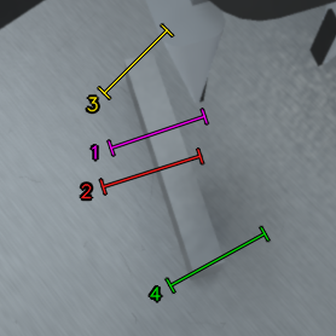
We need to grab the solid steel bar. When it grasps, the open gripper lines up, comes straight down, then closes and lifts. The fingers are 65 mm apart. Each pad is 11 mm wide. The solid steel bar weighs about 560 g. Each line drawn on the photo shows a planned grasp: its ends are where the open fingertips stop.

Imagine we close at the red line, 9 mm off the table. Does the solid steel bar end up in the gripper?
Yes.
